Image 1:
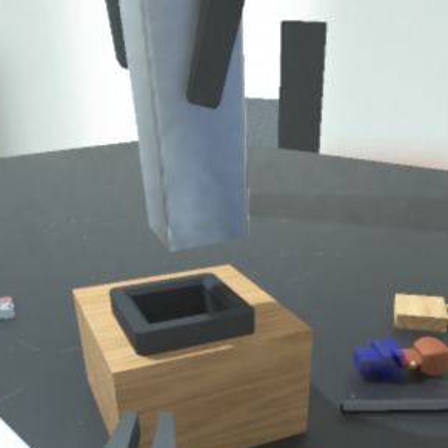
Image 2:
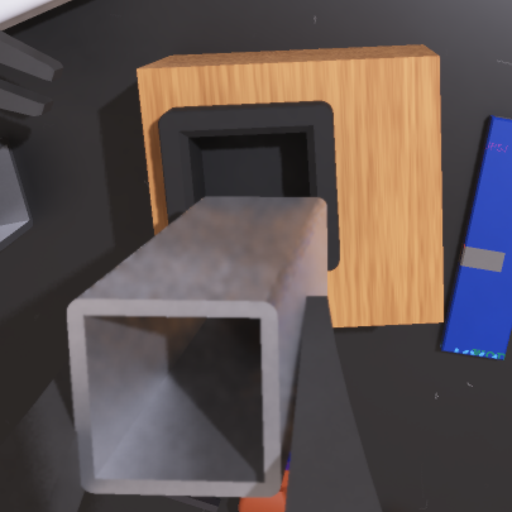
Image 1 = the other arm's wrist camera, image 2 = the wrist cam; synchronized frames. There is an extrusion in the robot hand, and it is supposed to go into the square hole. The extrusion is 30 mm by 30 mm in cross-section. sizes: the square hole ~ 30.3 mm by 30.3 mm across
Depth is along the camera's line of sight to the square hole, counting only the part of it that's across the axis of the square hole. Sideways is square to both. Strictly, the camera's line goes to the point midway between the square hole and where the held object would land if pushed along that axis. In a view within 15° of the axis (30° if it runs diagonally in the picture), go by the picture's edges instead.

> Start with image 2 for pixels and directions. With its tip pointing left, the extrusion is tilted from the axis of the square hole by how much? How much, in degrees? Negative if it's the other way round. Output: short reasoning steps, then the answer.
Tip at (263, 259)
50 mm back along its center line: (219, 330)
If it were straight, that would be at (239, 345)
The difference has a component of 23.8 px left
At about 5.62 px/mm, that's 23.8 / 5.62 = 4.2 mm
Its tail end leans asin(4.2 / 50) = 5° that way, so its tip points right
=> -5
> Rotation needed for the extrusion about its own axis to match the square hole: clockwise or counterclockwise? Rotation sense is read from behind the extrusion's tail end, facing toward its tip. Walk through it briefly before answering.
Across its tip, its midline runs from (200, 258) to (327, 260)
Matched to the square hole, that would run from (201, 261) to (327, 257)
So it's rolled about 2° clockwise
=> counterclockwise
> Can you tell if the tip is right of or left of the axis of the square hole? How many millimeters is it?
8.4 mm right
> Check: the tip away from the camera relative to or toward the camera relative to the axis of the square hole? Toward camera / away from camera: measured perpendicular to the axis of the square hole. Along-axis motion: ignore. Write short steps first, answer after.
Image 2: tip at (263, 259), square hole at (250, 194)
Image 1: tip at (197, 229), square hole at (178, 298)
Let g be the gap along the axis, d the offset away from image 2's camera, and s the offset to the right in image 2
s ≈ 8.4 mm
In image 2 it looks 12.9 mm out along the axis: 0.25 g + 0.96 d - 0.07 s = 12.9
In image 1 it looks 24.5 mm out along the axis: 0.92 g - 0.04 d + 0.38 s = 24.5
Solving: g = 23.5 mm, d = 7.9 mm
=> away
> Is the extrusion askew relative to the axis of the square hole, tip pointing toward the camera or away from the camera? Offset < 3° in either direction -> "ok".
ok
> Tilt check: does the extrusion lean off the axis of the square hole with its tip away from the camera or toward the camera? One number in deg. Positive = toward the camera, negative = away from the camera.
-2
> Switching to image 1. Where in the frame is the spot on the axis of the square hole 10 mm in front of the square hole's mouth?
(177, 273)
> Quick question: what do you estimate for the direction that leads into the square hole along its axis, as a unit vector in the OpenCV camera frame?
[0.01, 0.87, 0.49]
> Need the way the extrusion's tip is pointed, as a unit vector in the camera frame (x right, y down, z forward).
[0.04, 0.82, 0.56]
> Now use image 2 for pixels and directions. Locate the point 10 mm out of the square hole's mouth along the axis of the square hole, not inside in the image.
(246, 203)
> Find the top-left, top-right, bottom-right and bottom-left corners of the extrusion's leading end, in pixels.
(198, 196), (326, 197), (327, 321), (203, 319)
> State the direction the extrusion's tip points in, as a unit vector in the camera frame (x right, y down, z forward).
[0.05, -0.20, 0.98]
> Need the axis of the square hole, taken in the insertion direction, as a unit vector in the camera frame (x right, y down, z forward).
[-0.02, -0.26, 0.97]
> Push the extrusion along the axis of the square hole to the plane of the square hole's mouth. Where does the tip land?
(271, 232)
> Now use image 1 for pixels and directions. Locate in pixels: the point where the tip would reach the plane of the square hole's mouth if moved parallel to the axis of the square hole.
(200, 289)
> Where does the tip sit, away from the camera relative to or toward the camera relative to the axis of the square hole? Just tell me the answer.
away
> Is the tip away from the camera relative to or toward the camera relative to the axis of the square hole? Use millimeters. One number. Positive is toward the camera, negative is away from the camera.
-7.7
